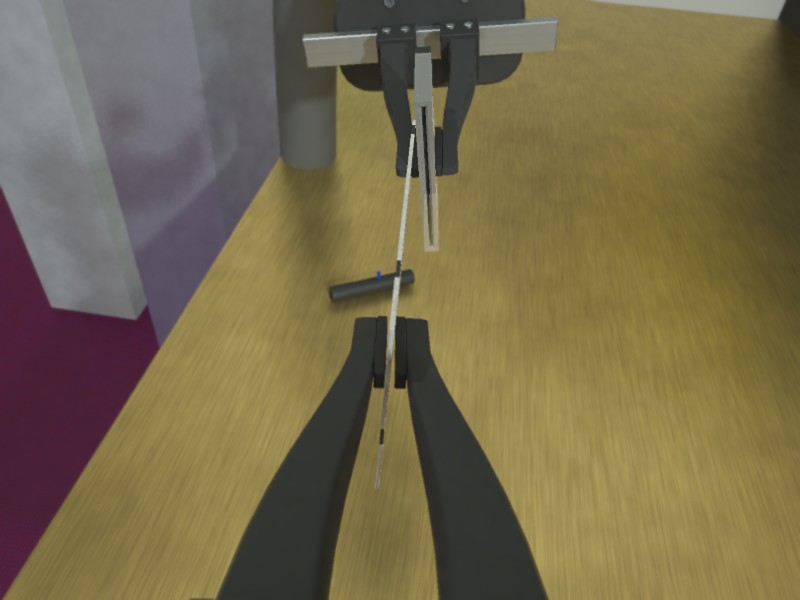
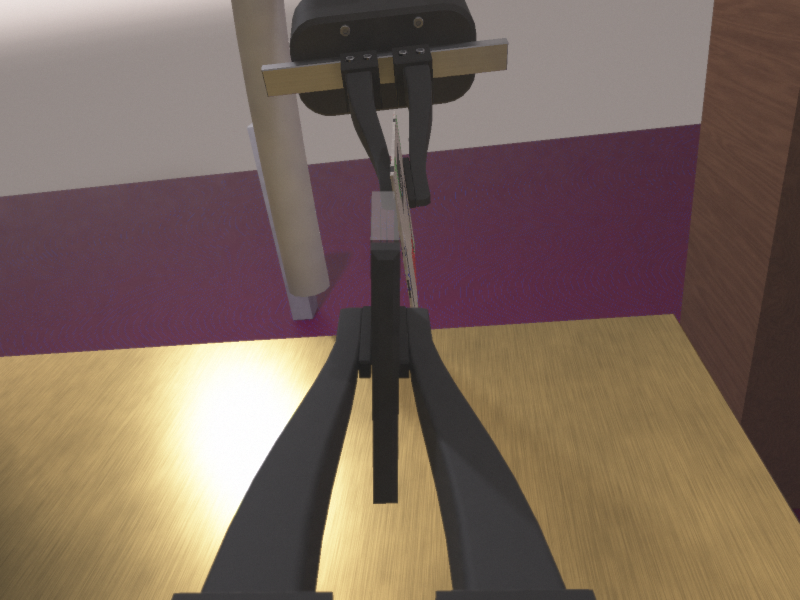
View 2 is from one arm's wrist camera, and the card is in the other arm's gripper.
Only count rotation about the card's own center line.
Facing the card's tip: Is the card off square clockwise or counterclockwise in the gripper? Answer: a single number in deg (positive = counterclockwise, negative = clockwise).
2.6

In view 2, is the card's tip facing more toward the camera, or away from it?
Toward

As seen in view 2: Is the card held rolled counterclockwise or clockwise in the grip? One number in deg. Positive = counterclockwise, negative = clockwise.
2.6

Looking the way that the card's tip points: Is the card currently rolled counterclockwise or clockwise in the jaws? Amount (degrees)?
2.6° clockwise
